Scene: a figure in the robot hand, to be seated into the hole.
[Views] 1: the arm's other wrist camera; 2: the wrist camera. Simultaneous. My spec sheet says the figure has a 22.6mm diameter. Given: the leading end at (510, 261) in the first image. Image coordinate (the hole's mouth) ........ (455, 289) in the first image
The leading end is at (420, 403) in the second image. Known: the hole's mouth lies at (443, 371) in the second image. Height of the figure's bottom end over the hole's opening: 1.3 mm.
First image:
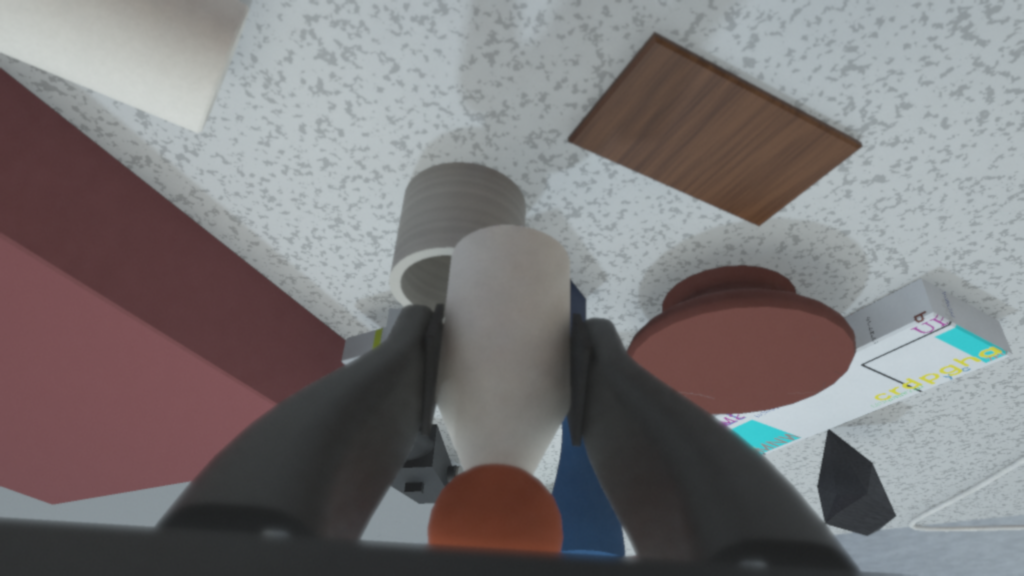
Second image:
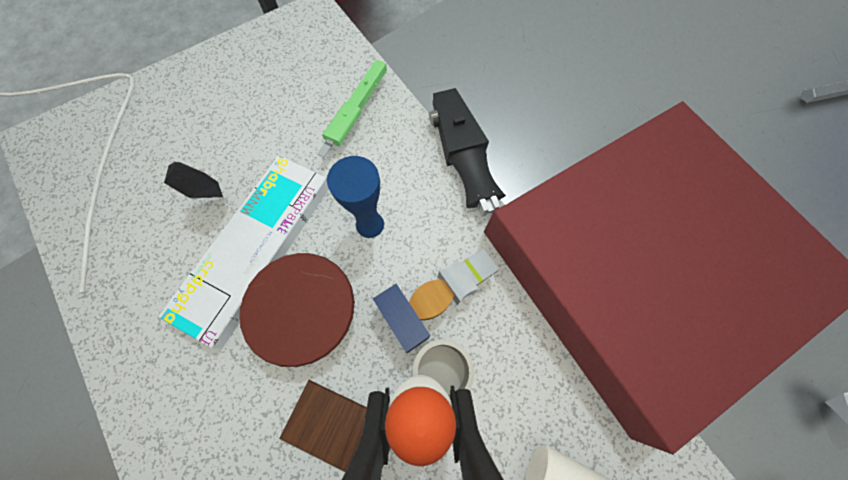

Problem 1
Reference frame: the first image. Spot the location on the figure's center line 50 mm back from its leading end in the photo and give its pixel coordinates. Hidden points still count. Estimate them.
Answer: (495, 525)

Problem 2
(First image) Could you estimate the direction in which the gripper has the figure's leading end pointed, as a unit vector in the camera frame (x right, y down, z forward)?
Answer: [0.04, -0.81, 0.58]

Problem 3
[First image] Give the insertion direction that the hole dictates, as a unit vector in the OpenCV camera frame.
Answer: [0.04, -0.81, 0.58]

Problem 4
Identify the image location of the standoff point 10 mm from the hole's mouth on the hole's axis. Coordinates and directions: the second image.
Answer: (445, 372)

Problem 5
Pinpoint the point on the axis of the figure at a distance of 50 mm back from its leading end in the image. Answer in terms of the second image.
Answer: (420, 423)

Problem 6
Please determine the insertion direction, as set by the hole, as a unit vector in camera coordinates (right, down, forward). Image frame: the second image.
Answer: [-0.01, 0.33, 0.95]

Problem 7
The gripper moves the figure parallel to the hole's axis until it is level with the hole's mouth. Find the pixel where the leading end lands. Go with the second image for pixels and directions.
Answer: (420, 403)

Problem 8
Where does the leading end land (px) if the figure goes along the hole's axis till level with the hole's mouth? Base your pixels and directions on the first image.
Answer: (511, 256)

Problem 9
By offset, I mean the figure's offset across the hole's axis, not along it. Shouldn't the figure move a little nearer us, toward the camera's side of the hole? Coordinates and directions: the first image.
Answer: No

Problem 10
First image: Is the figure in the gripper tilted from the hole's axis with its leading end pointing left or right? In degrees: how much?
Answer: 0°
